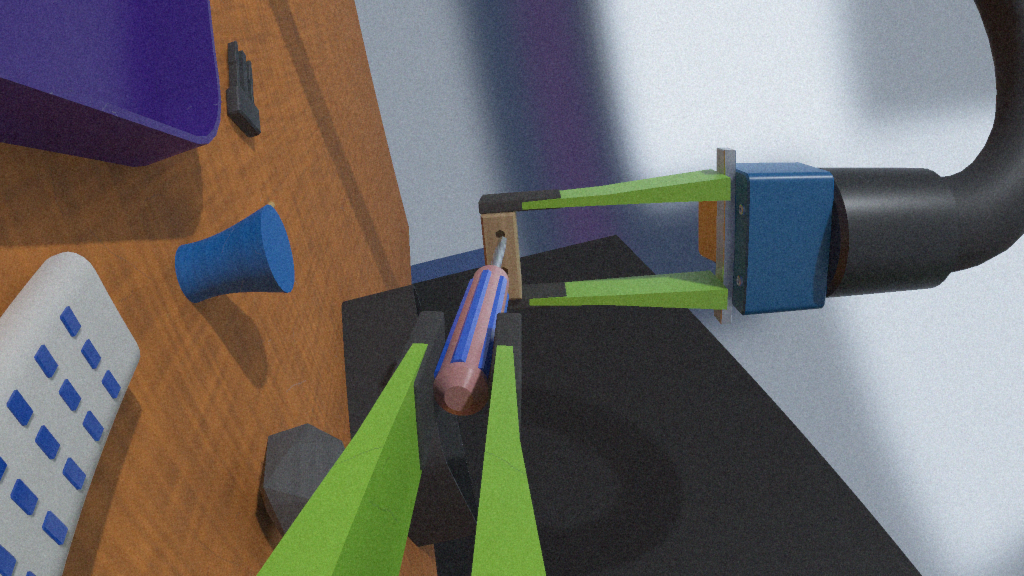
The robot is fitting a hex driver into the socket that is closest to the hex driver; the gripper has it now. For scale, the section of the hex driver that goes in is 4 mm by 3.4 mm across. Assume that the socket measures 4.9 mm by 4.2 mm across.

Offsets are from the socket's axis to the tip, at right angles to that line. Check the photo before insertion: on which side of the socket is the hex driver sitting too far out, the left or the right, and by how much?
The right, 2 mm

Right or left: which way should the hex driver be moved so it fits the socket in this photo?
left

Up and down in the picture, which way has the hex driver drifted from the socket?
Up

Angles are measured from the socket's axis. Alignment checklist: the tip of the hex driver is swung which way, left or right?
right

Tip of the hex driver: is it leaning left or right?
Right.
